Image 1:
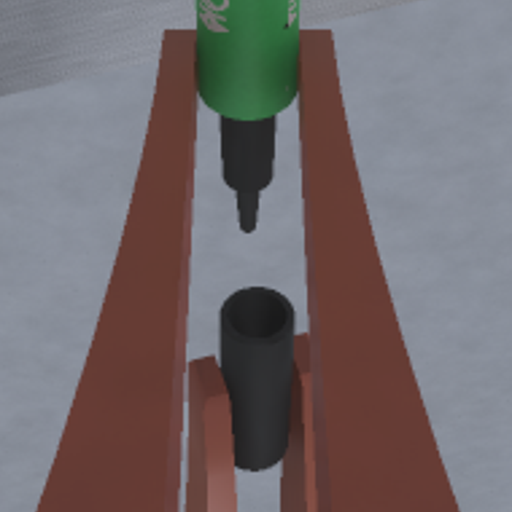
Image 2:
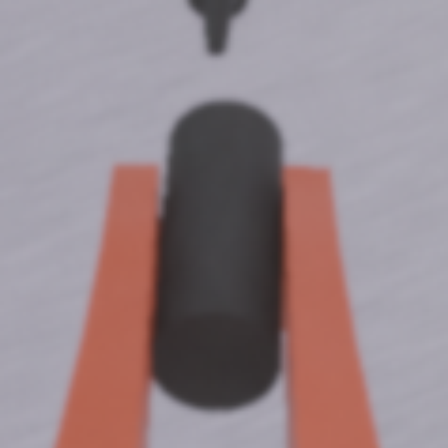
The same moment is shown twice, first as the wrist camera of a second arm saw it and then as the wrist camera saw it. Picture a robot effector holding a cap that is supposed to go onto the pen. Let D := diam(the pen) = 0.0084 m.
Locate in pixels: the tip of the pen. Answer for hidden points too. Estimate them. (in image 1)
(247, 226)

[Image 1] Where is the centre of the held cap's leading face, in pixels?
(257, 314)

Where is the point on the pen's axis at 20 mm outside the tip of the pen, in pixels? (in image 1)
(247, 312)

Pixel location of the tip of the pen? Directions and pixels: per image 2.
(216, 47)

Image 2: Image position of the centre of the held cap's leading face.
(226, 145)

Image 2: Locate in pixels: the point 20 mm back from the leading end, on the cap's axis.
(219, 269)

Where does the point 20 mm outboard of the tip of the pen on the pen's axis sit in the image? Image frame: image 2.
(213, 153)

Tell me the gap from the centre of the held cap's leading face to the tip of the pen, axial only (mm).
20 mm

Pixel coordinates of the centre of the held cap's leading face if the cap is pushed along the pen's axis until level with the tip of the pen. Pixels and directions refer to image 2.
(228, 41)

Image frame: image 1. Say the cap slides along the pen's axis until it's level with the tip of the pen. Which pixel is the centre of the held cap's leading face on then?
(258, 229)

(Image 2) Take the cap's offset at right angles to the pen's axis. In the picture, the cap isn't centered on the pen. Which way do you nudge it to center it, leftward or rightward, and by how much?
Leftward, 1 mm

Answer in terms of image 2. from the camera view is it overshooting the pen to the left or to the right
to the right

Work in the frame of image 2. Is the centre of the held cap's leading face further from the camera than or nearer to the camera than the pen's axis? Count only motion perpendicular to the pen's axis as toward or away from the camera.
nearer

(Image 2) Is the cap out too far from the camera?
No

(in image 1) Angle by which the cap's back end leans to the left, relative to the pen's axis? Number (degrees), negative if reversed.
1.0
